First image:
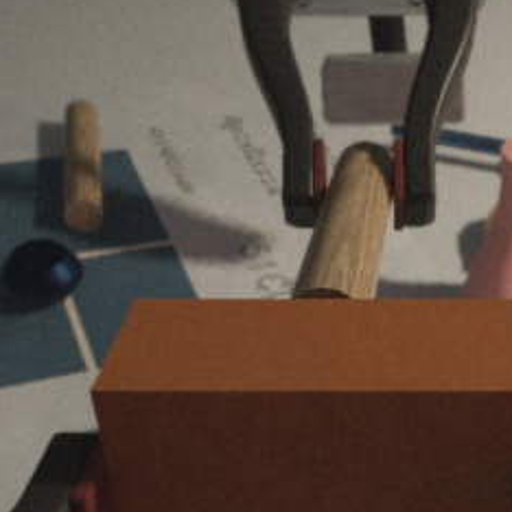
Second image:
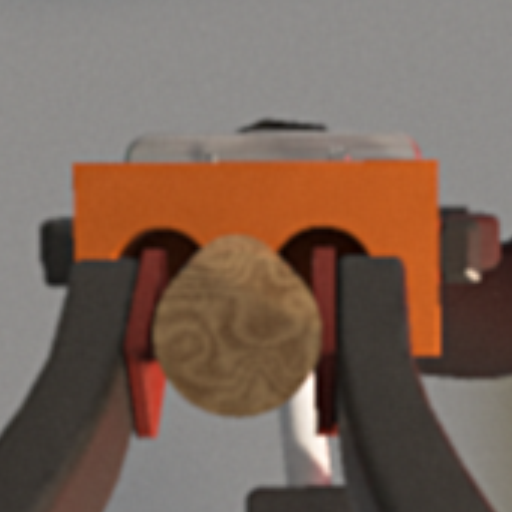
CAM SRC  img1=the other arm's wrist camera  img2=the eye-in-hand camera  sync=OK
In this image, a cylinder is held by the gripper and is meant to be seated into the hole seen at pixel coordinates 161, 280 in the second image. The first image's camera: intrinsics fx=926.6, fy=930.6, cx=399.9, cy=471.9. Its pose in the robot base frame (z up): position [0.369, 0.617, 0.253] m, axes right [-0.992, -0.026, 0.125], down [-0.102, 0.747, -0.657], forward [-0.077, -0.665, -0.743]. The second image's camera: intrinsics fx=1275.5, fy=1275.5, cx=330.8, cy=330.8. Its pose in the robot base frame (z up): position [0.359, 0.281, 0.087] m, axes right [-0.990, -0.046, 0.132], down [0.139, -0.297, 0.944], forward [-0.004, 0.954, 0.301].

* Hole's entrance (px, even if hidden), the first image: [236, 371]
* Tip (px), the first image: [325, 327]
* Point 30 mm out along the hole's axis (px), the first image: [258, 293]
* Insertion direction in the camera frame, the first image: [0.00, 0.60, -0.80]
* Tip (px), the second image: [236, 283]
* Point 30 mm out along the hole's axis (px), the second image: [138, 293]
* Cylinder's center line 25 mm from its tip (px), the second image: [236, 293]
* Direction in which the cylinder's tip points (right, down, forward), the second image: [-0.07, -0.09, 0.99]
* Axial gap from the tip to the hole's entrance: 16.9 mm
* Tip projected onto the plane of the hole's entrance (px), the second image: [242, 277]
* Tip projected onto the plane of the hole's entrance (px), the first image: [319, 374]
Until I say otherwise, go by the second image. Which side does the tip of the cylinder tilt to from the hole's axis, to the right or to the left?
Left
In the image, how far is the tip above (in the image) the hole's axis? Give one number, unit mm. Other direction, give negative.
+0.6
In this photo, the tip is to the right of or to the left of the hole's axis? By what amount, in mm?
14.2 mm right
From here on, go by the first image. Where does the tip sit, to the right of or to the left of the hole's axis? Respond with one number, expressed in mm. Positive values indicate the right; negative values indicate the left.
+13.8
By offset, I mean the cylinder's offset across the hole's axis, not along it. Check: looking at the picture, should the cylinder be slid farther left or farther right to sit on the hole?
Farther left
